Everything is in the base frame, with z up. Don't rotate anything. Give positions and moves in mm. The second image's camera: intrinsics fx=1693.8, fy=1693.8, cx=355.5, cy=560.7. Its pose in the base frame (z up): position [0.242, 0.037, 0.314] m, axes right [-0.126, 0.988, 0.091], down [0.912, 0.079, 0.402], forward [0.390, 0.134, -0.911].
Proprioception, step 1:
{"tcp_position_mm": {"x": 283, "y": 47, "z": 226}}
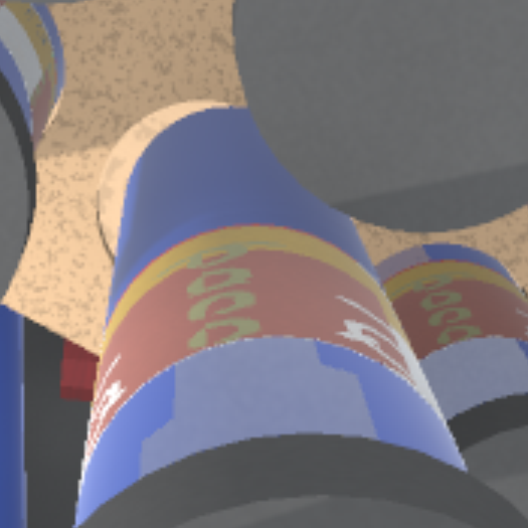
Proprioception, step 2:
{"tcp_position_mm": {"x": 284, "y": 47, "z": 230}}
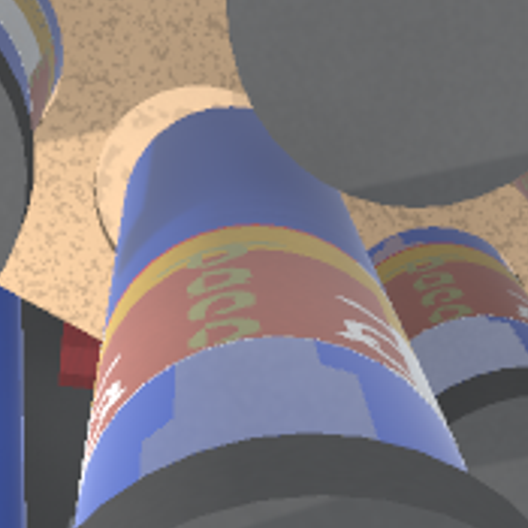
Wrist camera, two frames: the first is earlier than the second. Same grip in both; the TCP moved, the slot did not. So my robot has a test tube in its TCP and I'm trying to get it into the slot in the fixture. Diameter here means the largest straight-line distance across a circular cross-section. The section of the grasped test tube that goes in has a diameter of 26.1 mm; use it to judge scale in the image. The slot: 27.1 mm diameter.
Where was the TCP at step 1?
{"x": 283, "y": 47, "z": 226}

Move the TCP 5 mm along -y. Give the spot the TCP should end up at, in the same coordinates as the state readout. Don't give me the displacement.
{"x": 284, "y": 42, "z": 230}
